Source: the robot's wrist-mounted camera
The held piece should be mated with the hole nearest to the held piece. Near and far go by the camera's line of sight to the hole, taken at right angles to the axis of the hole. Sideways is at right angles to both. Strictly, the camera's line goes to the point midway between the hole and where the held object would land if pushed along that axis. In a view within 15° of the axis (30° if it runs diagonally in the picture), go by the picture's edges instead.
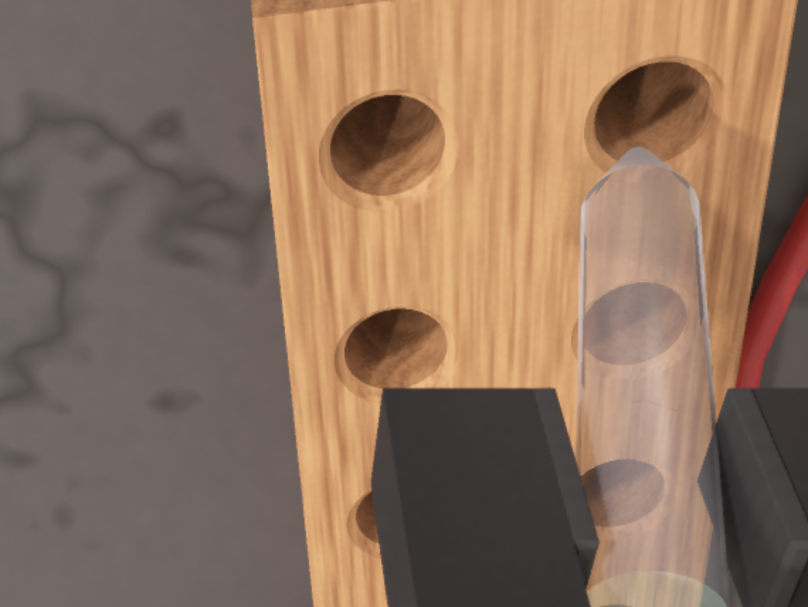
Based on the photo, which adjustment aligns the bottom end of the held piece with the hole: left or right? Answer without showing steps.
Right

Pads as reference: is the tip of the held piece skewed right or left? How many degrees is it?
Right, 11°

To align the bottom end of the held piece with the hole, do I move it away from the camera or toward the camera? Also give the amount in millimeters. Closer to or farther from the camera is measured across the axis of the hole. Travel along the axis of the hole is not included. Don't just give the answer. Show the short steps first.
Tip at [637, 158], hole at [656, 121]
Gap along the axis ≈ 3.1 mm
Pushed straight in, it lands at [631, 143]
Its miss has a component of 9.1 px away from the camera
Scale that way ≈ 7.64 px/mm
Offset = 9.1 / 7.64 = 1.2 mm
So: Toward, 1.2 mm

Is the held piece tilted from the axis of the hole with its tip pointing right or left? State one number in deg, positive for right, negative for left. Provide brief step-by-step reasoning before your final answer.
Tip at [637, 158]
50 mm back along its center line: [646, 480]
If it were straight, that would be at [771, 477]
The difference has a component of 114.7 px left
At about 12.51 px/mm, that's 114.7 / 12.51 = 9.2 mm
Its rear end leans asin(9.2 / 50) = 11° that way, so its tip points right
So: +11

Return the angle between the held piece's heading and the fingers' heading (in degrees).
12°

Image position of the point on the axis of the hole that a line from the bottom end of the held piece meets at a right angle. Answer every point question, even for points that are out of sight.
[663, 136]
